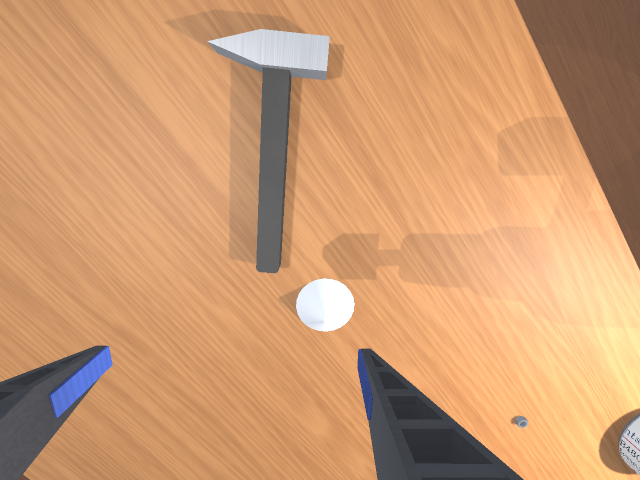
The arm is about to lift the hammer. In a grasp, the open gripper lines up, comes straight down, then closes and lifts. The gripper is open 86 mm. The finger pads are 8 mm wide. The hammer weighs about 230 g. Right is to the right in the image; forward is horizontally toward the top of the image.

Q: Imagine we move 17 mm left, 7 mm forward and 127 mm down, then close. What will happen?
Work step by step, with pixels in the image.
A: Open fingertips: (204, 242) and (314, 243)
Their height above the table: 19 mm
Way in: clear.
Between the pads: nothing. They close 4 mm short of it.
Answer: The fingers miss it, and close on air.
